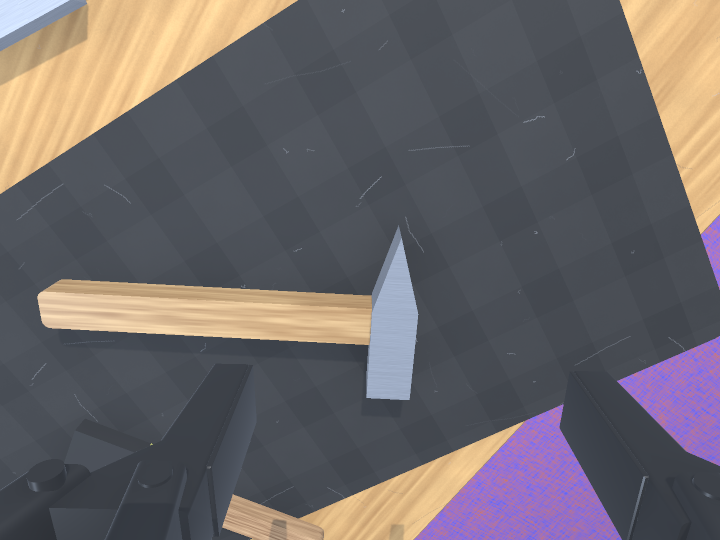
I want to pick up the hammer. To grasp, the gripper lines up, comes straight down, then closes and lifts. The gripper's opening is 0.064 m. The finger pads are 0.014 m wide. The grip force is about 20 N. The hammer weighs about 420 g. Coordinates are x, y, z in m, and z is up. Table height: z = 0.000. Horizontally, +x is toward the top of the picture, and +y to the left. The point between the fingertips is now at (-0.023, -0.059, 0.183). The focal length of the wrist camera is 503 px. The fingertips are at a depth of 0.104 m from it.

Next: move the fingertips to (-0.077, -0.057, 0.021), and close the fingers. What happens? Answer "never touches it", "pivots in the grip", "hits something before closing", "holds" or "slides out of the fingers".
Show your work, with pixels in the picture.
Open fingertips: (320, 305) and (437, 308)
Their height above the table: 0.021 m
Way in: clear.
The fingers overlap it by 0.004 m from their tips.
Width at the pads: 0.024 m
Once gripped, the pads press on it head-on.
Weight: about 420 g
Center of mass: (371, 326), 0.021 m horizontally from the middle of where it's gripped
The pads can hold that.
Answer: holds

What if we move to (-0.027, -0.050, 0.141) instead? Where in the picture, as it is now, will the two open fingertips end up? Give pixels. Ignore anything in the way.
(255, 320) and (476, 325)

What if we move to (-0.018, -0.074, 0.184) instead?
(328, 372) and (646, 379)

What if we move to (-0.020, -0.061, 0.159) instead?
(282, 325) and (538, 330)
